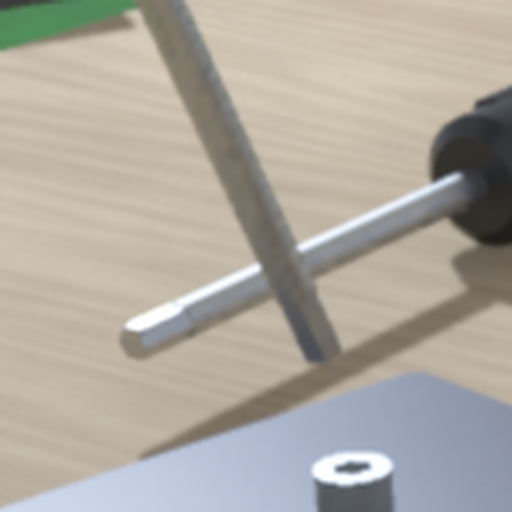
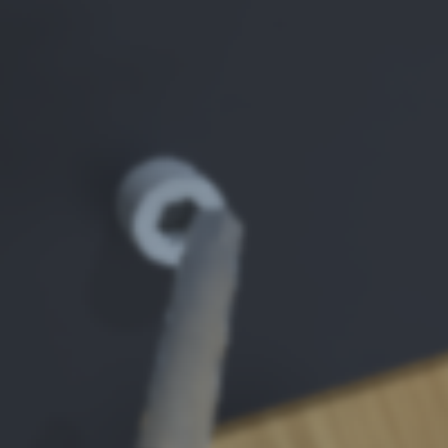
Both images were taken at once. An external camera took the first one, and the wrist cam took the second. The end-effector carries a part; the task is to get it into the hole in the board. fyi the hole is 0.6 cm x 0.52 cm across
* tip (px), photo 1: (323, 353)
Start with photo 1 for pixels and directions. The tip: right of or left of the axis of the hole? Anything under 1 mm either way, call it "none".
left
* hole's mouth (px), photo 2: (181, 221)
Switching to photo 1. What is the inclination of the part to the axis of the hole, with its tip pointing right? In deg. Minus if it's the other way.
17.1
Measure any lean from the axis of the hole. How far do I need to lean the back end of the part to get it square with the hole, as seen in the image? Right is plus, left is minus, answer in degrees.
17.1°
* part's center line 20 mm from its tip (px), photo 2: (200, 305)
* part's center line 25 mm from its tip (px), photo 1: (253, 202)
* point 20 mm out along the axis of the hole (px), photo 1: (341, 327)
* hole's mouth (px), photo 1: (352, 467)
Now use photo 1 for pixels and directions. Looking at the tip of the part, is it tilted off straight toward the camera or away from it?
Away
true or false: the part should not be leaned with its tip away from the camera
true
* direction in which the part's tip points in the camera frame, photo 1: [0.25, 0.78, 0.58]
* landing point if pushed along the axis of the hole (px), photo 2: (173, 187)
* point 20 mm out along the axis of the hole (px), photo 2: (237, 278)
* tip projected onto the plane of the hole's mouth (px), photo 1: (332, 460)
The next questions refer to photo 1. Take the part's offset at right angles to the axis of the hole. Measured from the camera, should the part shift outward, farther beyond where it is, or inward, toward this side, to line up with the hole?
Inward
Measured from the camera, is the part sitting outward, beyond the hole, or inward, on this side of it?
Outward
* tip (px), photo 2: (215, 228)
